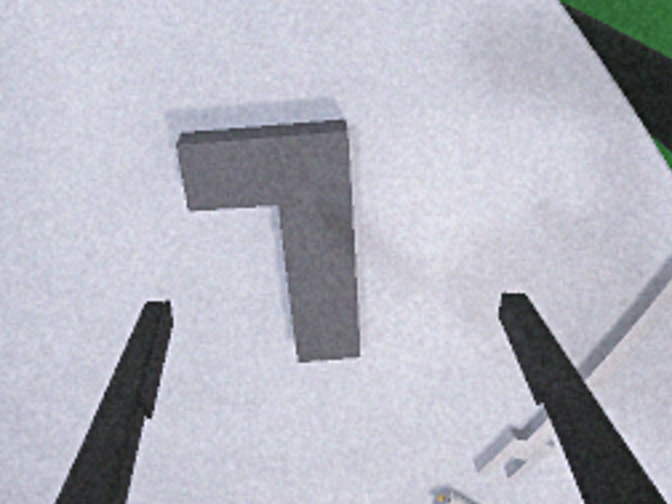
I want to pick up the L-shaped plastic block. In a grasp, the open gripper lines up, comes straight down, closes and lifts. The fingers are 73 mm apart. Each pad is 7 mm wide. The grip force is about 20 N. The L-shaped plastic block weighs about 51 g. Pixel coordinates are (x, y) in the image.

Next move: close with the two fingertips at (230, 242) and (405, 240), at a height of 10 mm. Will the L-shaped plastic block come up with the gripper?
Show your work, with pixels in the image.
Way in: clear.
The fingers overlap it by 3 mm from their tips.
Width at the pads: 29 mm
Once gripped, the pads press on it about 5° from head-on.
Weight: about 51 g
Center of mass: (299, 234), 9 mm horizontally from the middle of where it's gripped
The pads can hold that.
Answer: Yes.
